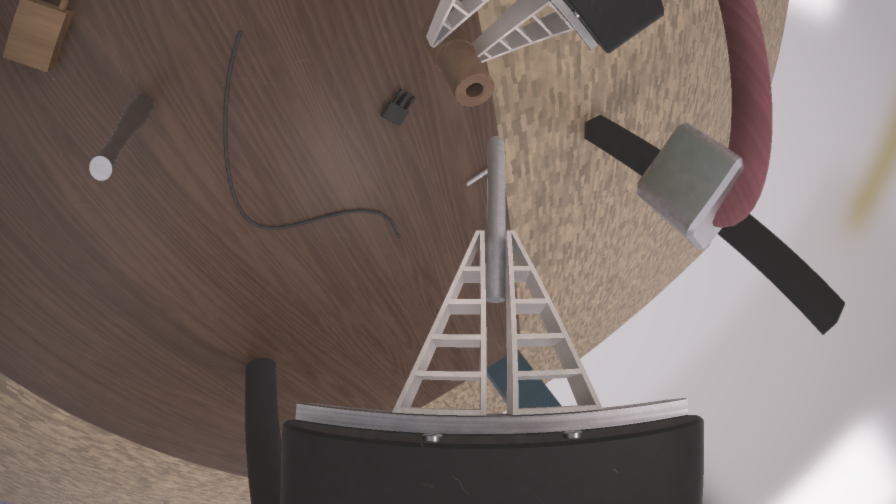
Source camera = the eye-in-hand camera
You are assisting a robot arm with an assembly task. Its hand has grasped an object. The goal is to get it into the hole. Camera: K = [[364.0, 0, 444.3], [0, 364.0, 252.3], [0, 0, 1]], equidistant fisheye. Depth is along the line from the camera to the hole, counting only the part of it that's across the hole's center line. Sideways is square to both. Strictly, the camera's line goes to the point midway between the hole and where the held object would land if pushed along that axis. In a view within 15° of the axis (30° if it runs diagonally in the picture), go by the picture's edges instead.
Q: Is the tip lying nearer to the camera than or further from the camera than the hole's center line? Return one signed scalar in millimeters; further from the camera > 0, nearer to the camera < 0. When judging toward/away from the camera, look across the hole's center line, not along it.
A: 3
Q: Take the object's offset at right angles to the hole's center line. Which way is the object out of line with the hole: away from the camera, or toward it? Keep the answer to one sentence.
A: It is out of line away from the camera.
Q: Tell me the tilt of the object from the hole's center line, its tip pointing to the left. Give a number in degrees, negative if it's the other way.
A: -19.3
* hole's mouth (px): (475,91)
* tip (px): (496,138)
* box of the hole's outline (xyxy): [466, 84, 483, 98]
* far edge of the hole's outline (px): (478,96)
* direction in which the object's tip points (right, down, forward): [0.07, -0.91, 0.40]
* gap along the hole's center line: 28 mm
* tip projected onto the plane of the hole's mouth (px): (474,97)
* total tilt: 20.1°
